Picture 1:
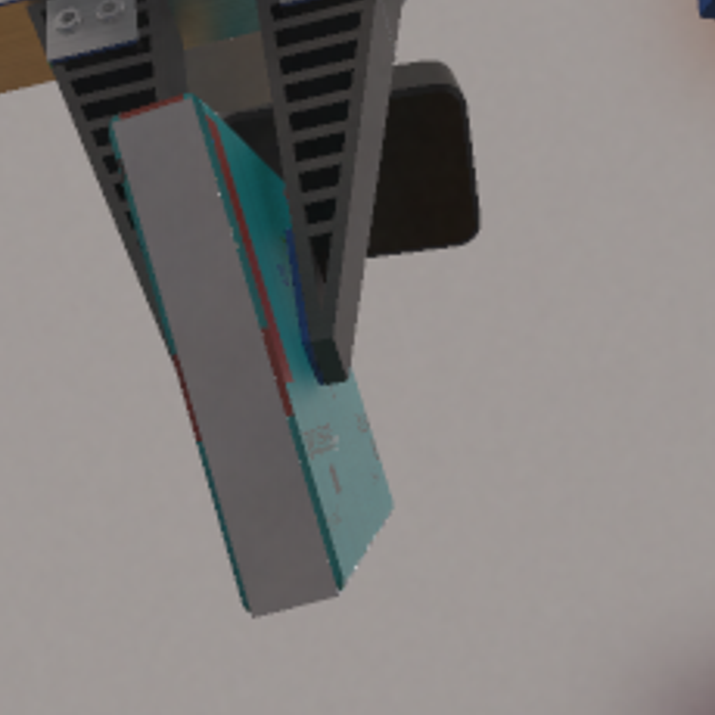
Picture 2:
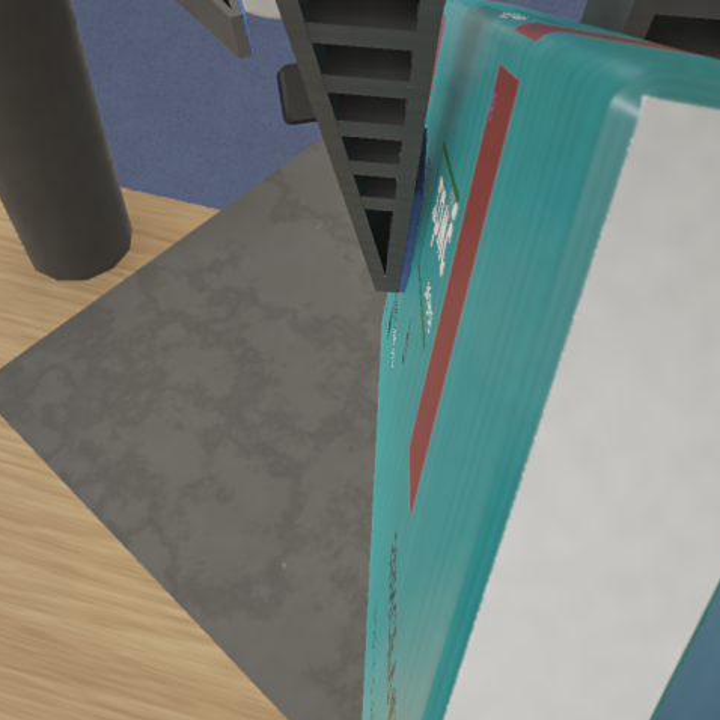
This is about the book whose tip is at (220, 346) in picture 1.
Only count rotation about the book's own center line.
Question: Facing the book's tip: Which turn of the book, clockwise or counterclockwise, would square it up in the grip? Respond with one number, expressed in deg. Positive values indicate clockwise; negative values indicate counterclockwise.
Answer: 5
